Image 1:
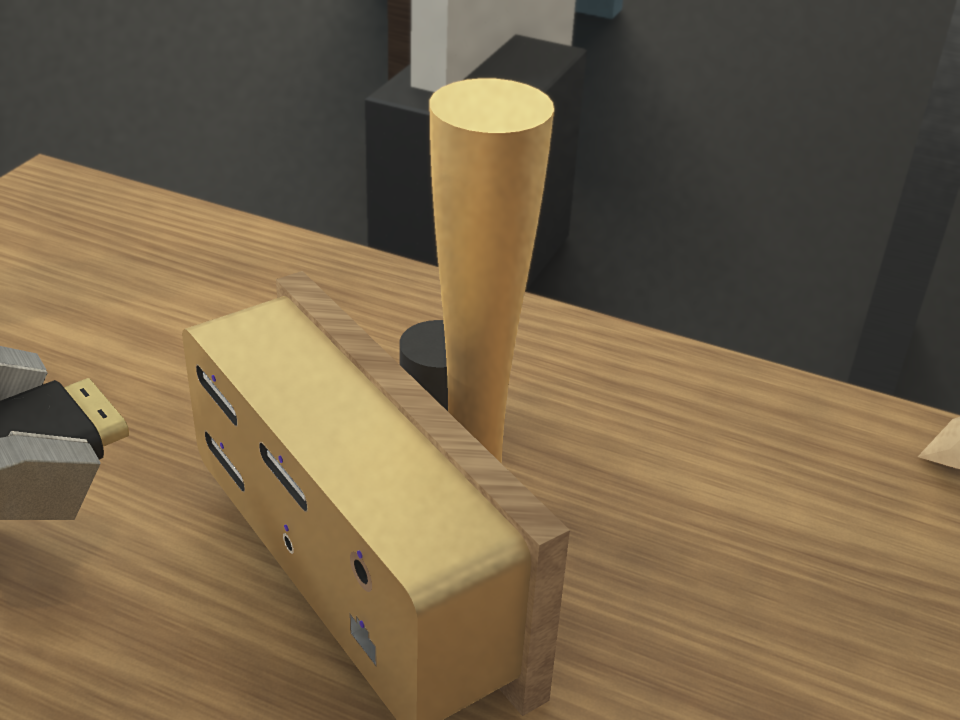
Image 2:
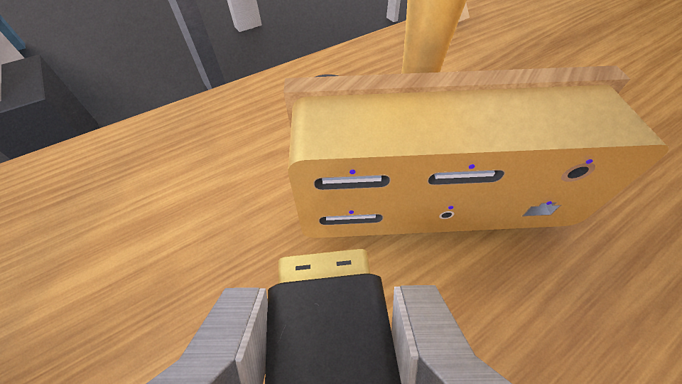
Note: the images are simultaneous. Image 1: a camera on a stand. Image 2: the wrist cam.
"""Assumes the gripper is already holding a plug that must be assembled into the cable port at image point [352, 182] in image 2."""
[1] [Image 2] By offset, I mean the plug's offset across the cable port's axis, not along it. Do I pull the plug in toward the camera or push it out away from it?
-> Push it out away from the camera, 1 mm.

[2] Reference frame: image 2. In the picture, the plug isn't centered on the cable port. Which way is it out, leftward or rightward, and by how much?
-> Leftward, 11 mm

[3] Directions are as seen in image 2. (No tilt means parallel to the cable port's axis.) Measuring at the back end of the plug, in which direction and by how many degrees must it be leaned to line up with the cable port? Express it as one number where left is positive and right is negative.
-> +4°
